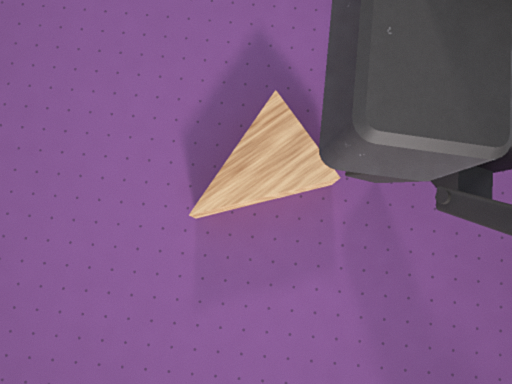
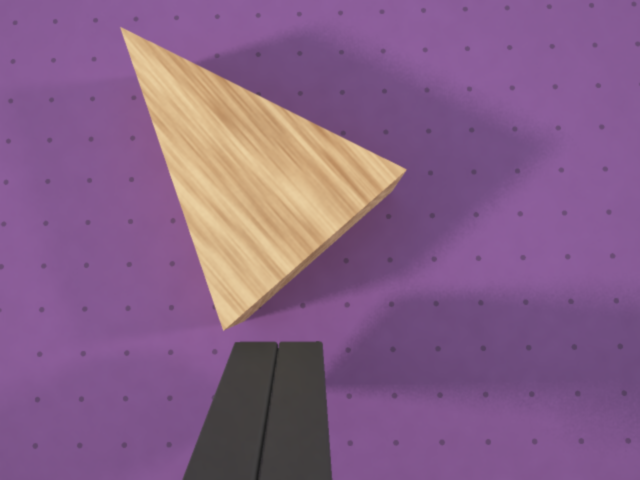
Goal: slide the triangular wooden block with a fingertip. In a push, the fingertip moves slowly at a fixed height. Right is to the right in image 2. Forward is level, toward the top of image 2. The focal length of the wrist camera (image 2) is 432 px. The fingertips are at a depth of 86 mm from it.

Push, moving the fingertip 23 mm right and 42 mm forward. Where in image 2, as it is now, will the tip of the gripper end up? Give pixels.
(390, 170)

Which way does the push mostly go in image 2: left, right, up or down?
up

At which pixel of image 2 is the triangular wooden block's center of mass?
(256, 183)

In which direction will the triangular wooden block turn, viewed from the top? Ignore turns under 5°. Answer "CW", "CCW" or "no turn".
CCW
